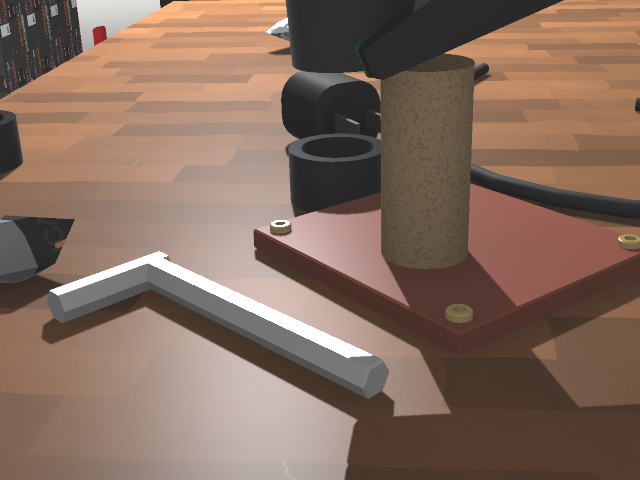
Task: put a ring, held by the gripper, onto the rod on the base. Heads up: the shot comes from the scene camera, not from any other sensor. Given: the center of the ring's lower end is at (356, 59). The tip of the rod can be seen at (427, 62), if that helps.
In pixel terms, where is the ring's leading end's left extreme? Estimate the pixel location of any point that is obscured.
(292, 65)
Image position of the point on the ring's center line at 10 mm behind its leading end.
(353, 16)
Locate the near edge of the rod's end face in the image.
(429, 71)
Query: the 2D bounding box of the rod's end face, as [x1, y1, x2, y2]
[380, 53, 474, 71]
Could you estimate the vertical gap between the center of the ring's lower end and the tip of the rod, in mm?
1.2 mm
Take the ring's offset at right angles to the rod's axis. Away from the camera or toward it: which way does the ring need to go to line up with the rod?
away
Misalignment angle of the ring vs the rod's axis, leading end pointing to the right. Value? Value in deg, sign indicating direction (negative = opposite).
+4
